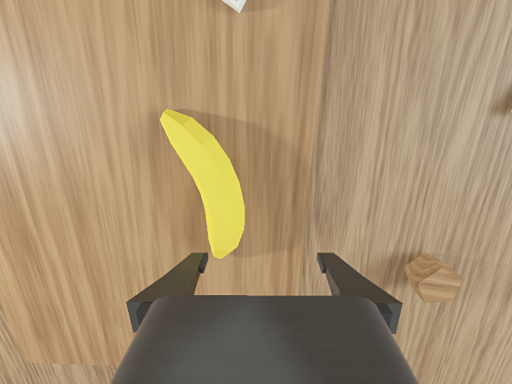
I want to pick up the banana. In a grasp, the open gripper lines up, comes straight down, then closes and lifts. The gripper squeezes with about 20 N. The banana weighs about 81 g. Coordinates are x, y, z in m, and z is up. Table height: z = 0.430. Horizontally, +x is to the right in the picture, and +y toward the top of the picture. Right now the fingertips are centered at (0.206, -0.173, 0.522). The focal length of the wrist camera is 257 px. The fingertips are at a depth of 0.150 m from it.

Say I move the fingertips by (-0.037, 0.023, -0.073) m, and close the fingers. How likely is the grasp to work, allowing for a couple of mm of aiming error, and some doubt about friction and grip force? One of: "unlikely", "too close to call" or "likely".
too close to call

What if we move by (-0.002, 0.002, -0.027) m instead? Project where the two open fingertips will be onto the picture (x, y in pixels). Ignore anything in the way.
(213, 229) and (306, 229)

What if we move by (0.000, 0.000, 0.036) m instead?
(193, 300) and (333, 301)
